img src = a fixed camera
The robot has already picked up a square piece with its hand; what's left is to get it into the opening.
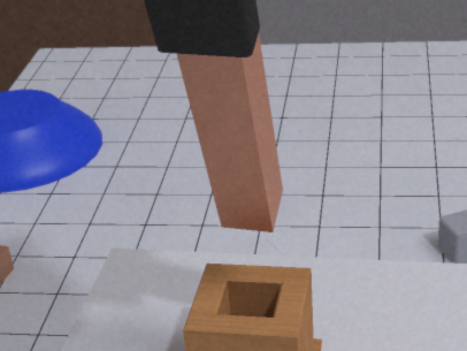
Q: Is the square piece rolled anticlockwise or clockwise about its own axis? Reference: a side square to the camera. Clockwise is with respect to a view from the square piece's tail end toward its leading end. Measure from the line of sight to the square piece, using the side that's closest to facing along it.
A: clockwise
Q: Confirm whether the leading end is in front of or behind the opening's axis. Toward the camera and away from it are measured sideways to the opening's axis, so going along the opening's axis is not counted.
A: behind
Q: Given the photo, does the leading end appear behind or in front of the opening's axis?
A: behind
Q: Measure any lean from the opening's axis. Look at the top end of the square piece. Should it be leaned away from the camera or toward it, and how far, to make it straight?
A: Away from the camera, 22 degrees
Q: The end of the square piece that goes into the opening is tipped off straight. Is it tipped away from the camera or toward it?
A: away
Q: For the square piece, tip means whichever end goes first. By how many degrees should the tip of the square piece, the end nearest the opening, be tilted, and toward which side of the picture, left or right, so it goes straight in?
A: 4° to the left
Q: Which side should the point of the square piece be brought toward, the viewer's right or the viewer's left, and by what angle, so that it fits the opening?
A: The viewer's left, 4°
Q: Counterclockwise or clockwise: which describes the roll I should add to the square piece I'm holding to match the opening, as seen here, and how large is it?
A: Counterclockwise, 4°.
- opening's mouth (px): (249, 297)
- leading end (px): (252, 208)
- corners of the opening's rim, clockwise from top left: (227, 278), (281, 281), (272, 316), (216, 312)
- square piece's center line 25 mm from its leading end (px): (239, 142)
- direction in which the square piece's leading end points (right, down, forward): [0.14, 0.53, 0.83]
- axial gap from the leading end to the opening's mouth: 18.4 mm
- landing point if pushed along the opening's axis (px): (257, 269)
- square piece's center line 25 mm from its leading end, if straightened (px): (245, 115)
